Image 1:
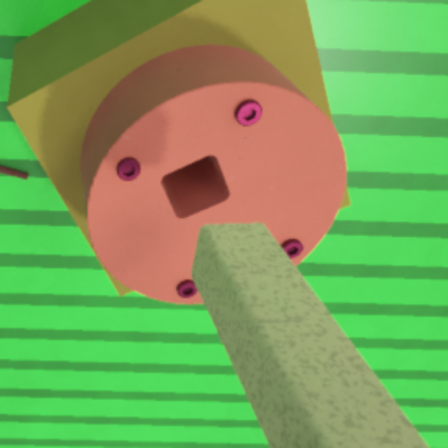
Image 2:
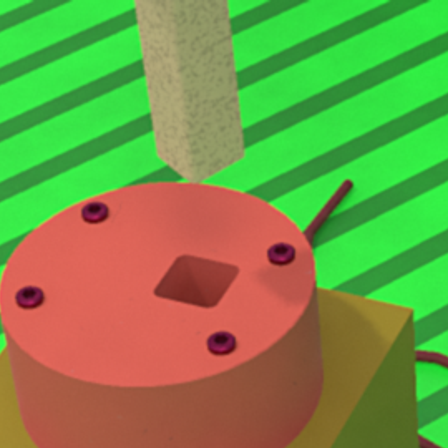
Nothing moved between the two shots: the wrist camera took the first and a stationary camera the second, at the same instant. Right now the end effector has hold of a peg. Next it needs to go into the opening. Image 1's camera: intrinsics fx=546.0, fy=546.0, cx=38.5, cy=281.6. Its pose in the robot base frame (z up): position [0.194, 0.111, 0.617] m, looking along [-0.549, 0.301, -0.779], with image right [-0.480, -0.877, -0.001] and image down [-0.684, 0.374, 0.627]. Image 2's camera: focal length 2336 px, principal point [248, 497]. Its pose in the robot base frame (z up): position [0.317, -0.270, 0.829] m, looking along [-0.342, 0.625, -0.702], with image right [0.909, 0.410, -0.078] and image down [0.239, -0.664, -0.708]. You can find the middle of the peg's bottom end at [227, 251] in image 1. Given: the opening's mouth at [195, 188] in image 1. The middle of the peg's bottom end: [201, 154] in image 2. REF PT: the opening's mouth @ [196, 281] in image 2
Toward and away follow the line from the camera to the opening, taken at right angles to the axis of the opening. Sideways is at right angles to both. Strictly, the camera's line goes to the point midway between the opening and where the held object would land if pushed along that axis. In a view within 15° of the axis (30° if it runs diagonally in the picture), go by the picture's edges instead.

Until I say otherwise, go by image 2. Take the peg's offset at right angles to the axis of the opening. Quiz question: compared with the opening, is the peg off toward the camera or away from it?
Toward it
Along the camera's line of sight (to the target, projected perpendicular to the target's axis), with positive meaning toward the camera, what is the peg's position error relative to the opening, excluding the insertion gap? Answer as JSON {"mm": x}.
{"mm": 2.9}
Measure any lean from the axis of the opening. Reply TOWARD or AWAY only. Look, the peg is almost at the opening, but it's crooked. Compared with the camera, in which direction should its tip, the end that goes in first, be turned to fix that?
TOWARD
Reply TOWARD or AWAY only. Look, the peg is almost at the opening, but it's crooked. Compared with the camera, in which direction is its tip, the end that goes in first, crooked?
AWAY
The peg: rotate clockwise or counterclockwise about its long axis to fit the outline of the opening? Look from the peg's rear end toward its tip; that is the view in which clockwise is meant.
counterclockwise
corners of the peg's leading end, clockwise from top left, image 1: [200, 224], [267, 222], [252, 277], [189, 279]
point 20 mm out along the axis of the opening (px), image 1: [212, 225]
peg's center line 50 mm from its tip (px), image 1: [327, 422]
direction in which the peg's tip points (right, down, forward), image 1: [-0.04, -0.59, 0.81]
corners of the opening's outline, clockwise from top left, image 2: [180, 252], [243, 267], [213, 310], [149, 295]
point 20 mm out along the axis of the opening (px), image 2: [188, 214]
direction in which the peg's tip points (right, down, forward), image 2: [0.09, 0.66, 0.74]
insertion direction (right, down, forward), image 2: [0.08, 0.71, 0.70]
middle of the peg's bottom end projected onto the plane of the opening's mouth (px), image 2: [216, 286]
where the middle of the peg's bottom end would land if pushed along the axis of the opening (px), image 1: [191, 173]
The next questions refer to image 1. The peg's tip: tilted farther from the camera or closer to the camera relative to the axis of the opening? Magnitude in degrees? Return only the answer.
farther, 1 deg
